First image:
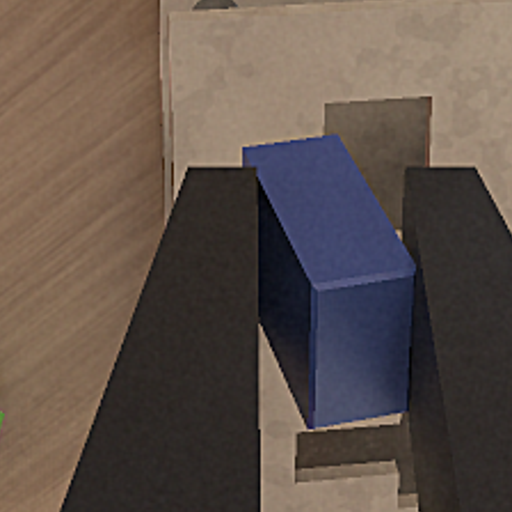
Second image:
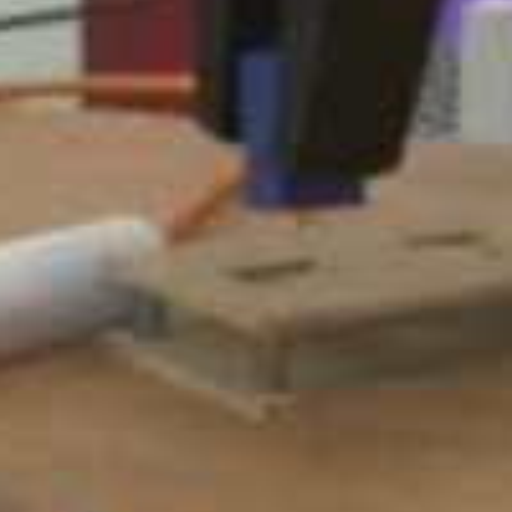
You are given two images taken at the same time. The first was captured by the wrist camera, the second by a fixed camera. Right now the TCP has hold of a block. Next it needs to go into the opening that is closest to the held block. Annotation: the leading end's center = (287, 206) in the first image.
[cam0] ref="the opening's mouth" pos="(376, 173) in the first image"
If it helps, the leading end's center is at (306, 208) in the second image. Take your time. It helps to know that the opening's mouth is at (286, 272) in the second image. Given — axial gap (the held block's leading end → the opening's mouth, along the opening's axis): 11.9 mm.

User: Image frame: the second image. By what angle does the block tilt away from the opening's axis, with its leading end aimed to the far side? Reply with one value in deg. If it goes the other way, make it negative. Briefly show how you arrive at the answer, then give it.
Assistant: If it were straight, the block would be seen about 77° from end-on
It's seen about 85° from end-on
Its rear end leans 85 - 77 = 8° to the far side, so its leading end points to the near side
Answer: -8
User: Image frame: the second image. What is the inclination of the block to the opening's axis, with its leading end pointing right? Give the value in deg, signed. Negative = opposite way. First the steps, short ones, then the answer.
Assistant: Leading end at (306, 208)
10 mm back along its center line: (304, 134)
If it were straight, that would be at (307, 136)
The difference has a component of 3.3 px left
At about 7.38 px/mm, that's 3.3 / 7.38 = 0.4 mm
Its rear end leans asin(0.4 / 10) = 2° that way, so its leading end points right
Answer: +2
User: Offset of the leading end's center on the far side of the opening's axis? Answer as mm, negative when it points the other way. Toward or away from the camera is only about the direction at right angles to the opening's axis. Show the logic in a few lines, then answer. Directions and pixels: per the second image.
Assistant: The second image: leading end at (306, 208), opening at (286, 272)
The first image: leading end at (287, 206), opening at (376, 173)
Let g be the gap along the axis, d the offset away from the second image's camera, and s the offset to the right in the second image
s ≈ 2.5 mm
In the second image it looks 8.8 mm out along the axis: 0.97 g + 0.24 d = 8.8
In the first image it looks -8.5 mm across the axis (right is positive): 0.59 d - 0.81 s = -8.5
Solving: g = 11.8 mm, d = -11.0 mm
Answer: -11.0
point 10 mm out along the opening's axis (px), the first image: (397, 228)
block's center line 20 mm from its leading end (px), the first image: (358, 343)
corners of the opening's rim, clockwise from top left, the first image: (324, 103), (432, 96), (426, 240), (322, 248)
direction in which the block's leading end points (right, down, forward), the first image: [-0.26, -0.41, 0.87]
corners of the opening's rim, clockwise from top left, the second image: (218, 271), (312, 258), (354, 273), (260, 287)
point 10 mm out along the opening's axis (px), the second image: (288, 203)
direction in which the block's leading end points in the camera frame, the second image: [0.02, 0.99, 0.12]
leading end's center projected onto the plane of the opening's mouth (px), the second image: (304, 292)
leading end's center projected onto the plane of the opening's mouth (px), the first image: (269, 141)
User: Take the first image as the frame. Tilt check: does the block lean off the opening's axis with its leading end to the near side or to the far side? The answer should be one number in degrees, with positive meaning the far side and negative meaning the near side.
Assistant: -5
